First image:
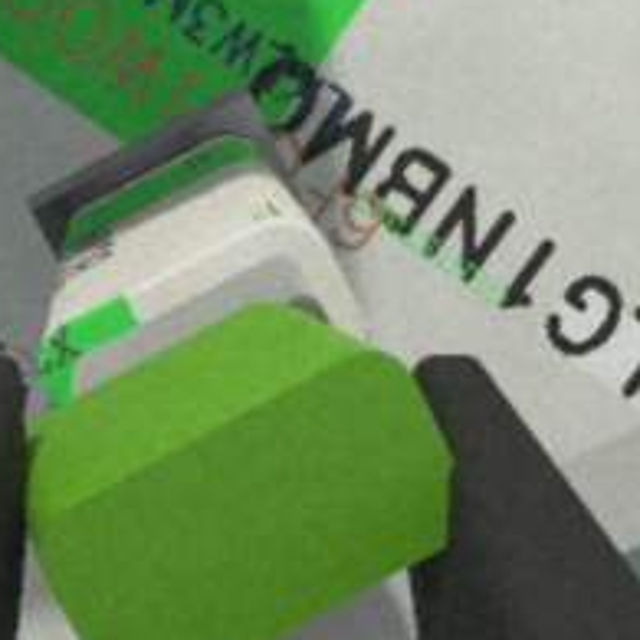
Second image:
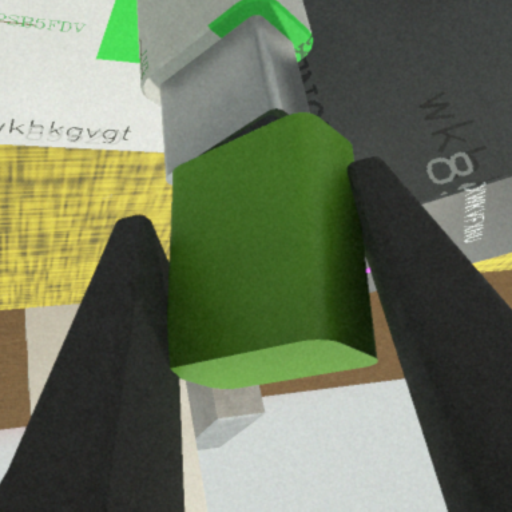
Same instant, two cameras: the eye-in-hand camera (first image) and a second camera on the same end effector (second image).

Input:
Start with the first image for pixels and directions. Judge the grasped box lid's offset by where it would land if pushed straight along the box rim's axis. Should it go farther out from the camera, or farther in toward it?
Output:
Farther in toward the camera, 1.1 mm.
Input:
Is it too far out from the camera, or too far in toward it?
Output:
Too far out from the camera, 1.1 mm.
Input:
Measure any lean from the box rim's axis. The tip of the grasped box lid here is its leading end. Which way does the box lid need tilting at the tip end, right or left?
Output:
Right
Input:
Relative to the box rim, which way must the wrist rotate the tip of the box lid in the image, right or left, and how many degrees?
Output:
Right, 8 degrees
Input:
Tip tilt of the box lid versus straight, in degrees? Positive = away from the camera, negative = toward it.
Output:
+4°
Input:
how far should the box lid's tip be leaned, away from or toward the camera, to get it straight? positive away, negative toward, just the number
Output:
-4°
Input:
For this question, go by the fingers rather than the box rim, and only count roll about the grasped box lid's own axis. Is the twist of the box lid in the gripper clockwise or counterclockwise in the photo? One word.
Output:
counterclockwise
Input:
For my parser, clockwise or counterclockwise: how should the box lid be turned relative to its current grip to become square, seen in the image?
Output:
clockwise
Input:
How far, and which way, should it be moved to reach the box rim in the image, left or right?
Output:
3.5 mm right
